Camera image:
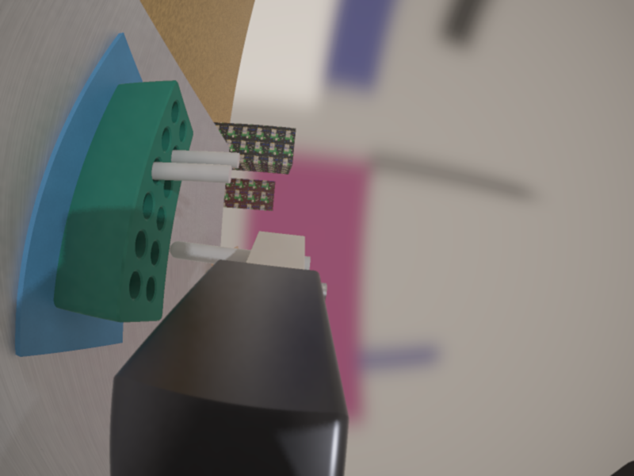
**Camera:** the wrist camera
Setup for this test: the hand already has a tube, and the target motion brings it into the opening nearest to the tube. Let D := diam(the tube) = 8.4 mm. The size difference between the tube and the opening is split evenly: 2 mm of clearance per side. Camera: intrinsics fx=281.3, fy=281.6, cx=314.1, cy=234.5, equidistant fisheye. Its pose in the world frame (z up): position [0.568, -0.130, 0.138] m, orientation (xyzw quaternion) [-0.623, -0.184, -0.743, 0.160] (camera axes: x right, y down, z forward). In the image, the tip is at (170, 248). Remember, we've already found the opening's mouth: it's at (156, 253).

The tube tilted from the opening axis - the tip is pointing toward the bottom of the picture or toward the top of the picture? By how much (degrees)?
3° up
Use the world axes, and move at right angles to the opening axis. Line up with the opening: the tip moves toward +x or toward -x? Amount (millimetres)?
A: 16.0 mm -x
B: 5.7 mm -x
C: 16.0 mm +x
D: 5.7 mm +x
D
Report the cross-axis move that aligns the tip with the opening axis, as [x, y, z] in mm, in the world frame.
[5.7, -0.7, 0.0]
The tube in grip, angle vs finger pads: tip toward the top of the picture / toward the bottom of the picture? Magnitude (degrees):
0°
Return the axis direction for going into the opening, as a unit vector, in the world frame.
[0.00, 0.00, -1.00]
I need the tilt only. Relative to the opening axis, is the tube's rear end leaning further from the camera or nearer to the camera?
nearer
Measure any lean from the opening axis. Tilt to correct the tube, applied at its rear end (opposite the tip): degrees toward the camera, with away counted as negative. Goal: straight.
-4°
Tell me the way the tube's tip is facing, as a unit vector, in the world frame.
[0.05, 0.07, -1.00]
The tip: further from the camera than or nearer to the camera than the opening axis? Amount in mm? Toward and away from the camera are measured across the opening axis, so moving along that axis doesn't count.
4.9 mm nearer
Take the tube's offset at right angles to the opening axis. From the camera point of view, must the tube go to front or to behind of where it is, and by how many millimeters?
To behind, 4.9 mm
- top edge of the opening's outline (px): (157, 241)
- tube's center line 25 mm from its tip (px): (219, 255)
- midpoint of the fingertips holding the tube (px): (279, 256)
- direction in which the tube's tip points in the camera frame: [-0.99, -0.11, -0.07]
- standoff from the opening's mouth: 9.9 mm
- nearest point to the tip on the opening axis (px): (173, 254)
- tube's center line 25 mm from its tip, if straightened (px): (220, 253)
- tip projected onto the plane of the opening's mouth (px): (152, 247)
